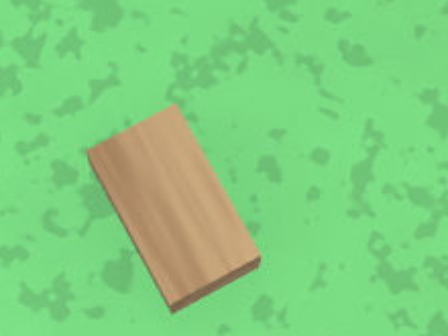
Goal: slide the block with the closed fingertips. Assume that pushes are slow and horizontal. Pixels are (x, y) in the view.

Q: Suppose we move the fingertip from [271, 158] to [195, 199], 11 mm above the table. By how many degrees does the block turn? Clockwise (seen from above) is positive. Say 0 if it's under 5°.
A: 0
